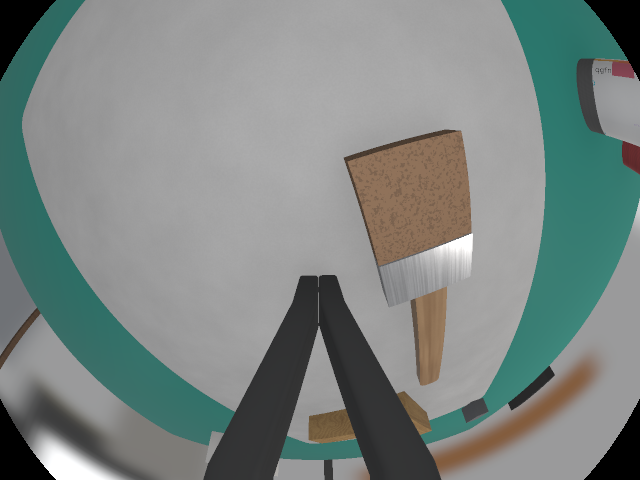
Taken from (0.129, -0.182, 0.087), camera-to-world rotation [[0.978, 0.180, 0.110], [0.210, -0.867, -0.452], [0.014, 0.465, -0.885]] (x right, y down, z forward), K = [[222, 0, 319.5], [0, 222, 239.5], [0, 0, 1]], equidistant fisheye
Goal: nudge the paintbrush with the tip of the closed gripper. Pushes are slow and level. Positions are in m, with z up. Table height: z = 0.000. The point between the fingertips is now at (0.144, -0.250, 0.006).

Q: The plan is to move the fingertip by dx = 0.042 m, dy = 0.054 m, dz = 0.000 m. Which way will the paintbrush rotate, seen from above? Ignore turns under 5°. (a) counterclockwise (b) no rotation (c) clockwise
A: c
